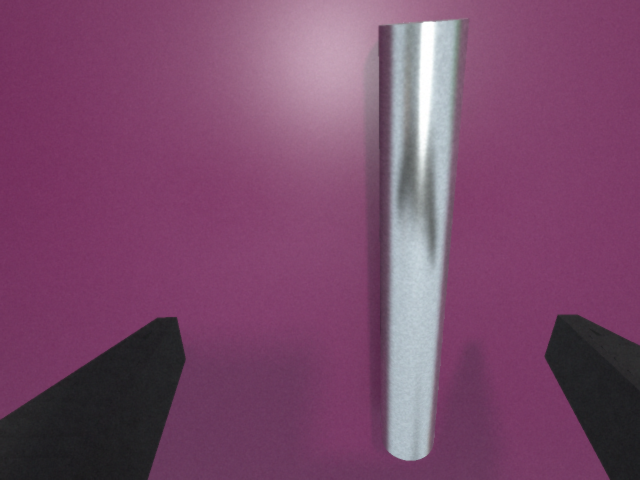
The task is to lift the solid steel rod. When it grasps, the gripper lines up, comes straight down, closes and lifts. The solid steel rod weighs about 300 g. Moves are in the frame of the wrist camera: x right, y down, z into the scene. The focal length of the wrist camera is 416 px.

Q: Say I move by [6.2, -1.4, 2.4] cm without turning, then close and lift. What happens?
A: A finger hits the solid steel rod on the way in.

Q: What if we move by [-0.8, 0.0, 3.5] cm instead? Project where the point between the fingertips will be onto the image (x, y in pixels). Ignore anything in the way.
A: [327, 311]
